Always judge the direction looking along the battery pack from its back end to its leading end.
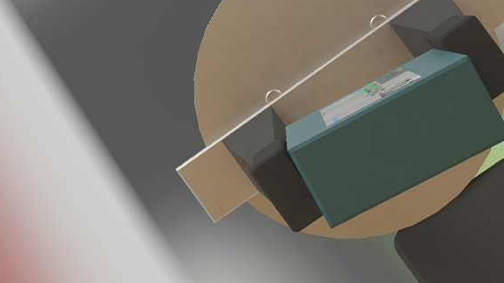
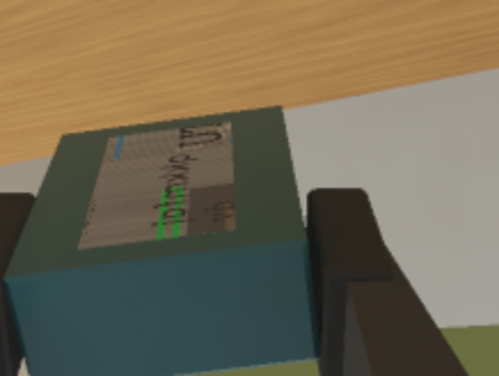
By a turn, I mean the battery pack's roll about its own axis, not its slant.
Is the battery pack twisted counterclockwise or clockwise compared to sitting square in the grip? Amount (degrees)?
7 deg counterclockwise
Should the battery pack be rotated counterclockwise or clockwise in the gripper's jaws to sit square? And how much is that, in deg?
7 deg clockwise
